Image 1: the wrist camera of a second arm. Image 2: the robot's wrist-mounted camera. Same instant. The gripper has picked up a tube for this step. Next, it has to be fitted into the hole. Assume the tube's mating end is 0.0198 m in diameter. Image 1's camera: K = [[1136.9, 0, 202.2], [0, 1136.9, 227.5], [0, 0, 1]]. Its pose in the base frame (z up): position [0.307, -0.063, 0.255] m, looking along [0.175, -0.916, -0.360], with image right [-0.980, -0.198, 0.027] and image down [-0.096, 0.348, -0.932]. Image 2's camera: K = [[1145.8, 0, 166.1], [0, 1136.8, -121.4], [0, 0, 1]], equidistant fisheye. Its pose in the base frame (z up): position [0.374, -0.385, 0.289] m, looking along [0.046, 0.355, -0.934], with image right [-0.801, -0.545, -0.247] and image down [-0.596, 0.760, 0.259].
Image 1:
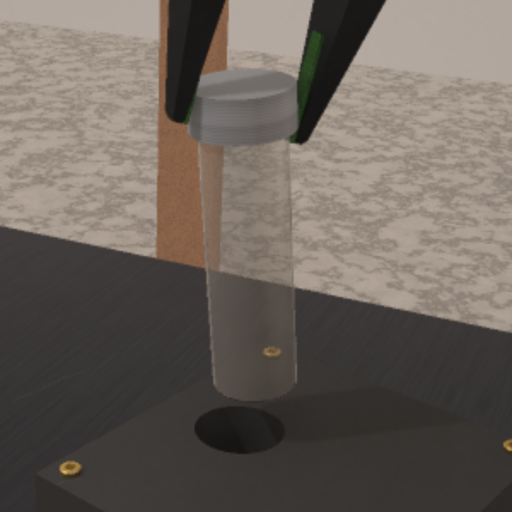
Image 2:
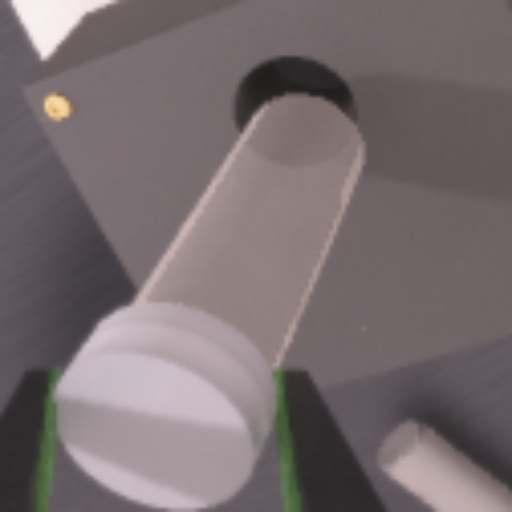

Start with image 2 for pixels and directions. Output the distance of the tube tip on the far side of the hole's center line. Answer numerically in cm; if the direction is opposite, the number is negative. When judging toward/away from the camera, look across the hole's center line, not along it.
-0.09
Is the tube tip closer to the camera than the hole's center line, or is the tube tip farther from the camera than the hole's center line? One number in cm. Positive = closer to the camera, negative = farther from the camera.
0.09
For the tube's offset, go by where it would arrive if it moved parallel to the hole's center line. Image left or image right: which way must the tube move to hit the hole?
Image left
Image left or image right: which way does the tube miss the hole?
Image right
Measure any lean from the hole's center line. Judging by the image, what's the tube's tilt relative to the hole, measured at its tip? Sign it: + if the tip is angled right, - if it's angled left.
5.3°
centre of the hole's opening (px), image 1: [239, 429]
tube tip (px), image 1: [255, 382]
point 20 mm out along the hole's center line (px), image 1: [243, 354]
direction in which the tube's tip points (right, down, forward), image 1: [0.06, 0.92, 0.39]
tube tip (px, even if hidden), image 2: [305, 146]
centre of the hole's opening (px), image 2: [294, 112]
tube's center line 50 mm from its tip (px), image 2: [213, 321]
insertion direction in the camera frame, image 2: [0.25, -0.26, 0.93]
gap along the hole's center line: 1.18 cm
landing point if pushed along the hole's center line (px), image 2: [315, 114]
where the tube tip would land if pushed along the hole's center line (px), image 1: [253, 426]
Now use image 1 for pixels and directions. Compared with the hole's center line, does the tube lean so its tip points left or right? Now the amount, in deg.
right, 4.9 degrees
